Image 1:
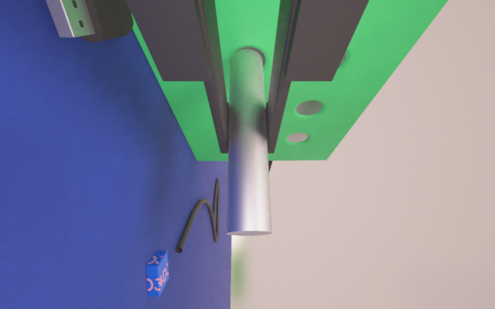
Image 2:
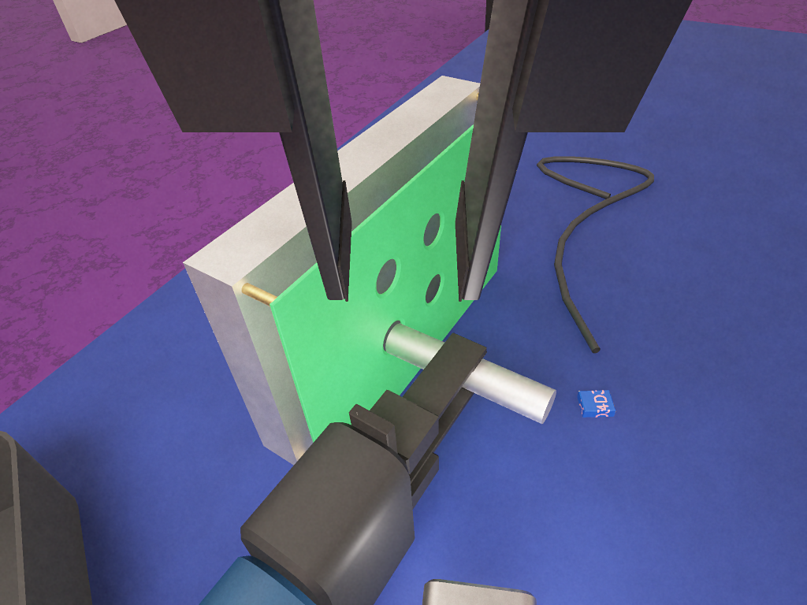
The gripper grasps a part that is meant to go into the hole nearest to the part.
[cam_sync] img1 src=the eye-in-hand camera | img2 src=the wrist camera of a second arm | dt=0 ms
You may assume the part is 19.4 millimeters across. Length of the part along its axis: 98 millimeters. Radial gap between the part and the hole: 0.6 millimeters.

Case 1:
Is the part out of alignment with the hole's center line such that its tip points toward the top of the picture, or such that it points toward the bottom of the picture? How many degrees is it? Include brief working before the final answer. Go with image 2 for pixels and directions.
Tip at (394, 338)
50 mm back along its center line: (468, 371)
If it were straight, that would be at (468, 372)
The difference has a component of 1.1 px toward the top of the picture
At about 1.78 px/mm, that's 1.1 / 1.78 = 0.6 mm
Its rear end leans asin(0.6 / 50) = 1° that way, so its tip points toward the bottom of the picture
Answer: Down, 1°
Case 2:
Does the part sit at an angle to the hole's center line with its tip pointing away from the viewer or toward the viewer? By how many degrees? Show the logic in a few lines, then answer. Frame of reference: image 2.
If it were straight, the part would be seen about 66° from end-on
It's seen about 66° from end-on
Its rear end leans 66 - 66 = 0°
Answer: 0°
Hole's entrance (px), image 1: (248, 62)
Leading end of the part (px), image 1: (246, 62)
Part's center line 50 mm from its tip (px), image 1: (247, 135)
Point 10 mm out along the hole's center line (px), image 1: (248, 74)
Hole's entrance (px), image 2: (394, 336)
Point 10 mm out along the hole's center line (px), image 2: (408, 342)
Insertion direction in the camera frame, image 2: [-0.84, -0.35, 0.42]
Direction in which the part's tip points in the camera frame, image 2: [-0.84, -0.34, 0.42]
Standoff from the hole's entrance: 0.3 mm
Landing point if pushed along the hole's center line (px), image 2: (394, 338)
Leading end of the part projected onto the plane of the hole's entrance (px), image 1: (246, 62)
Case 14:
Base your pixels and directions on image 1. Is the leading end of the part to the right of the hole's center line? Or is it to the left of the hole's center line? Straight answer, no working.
Left
